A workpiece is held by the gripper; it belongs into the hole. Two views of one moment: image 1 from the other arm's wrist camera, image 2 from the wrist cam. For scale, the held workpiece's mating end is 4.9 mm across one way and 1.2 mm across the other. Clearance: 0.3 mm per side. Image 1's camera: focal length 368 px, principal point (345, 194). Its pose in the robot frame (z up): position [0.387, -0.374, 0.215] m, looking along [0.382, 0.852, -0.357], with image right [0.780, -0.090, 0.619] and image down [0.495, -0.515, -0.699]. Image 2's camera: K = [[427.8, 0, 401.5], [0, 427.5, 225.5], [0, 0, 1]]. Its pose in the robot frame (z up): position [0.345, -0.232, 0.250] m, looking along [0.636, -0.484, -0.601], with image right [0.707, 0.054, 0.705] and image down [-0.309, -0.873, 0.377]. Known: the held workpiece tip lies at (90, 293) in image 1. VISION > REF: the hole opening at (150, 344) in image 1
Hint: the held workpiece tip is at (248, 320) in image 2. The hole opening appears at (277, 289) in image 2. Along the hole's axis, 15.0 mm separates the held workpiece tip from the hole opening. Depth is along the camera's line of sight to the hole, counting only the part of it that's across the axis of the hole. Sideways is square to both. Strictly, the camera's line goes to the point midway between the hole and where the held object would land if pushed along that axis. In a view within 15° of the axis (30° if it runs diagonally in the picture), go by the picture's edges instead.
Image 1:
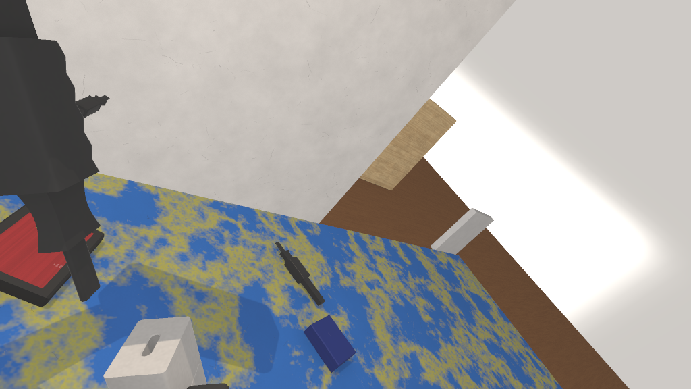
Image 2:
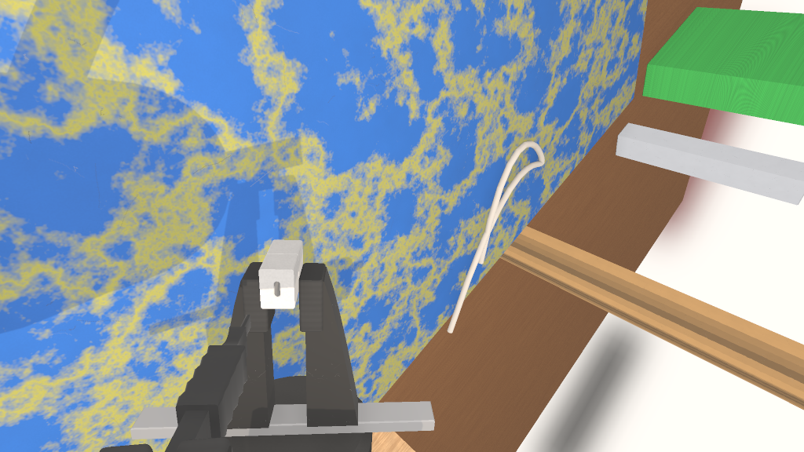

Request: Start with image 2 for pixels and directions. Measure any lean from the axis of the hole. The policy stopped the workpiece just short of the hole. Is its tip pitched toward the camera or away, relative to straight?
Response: Its tip is pitched away from the camera.
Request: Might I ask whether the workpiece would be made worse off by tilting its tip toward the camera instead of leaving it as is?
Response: No
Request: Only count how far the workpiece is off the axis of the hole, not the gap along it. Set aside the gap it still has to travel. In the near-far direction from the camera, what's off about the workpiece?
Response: It's too far from the camera.
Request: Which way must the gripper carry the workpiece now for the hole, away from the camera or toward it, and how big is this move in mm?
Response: Toward the camera, 4.3 mm.
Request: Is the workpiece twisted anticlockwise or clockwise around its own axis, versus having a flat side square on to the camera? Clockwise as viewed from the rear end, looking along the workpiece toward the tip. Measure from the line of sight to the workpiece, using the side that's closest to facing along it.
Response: Anticlockwise
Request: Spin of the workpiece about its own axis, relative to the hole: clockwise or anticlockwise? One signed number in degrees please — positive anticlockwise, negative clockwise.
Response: 0
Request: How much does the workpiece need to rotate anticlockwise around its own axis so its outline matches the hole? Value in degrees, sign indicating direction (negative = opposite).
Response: 0
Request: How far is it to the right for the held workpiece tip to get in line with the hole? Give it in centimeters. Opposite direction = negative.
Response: 0.47
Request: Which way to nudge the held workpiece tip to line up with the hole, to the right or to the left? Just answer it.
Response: Right
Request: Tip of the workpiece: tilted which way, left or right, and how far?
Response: 2° to the right
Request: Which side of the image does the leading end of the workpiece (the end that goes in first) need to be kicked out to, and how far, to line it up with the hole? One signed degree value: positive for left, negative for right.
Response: 2°
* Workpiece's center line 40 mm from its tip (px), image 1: (8, 54)
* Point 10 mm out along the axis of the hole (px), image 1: (137, 304)
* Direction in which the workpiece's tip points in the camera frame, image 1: [0.05, 0.94, 0.35]
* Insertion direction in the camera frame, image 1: [0.04, 0.92, 0.39]
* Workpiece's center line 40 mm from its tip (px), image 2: (201, 418)
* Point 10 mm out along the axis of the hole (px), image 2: (271, 305)
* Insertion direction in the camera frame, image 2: [-0.10, -0.36, 0.93]
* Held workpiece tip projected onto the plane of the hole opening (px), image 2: (259, 295)
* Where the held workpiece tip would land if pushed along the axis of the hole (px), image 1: (114, 356)
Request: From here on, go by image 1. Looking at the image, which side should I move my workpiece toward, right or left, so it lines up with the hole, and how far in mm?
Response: Right, 6.2 mm
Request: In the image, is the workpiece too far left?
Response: Yes
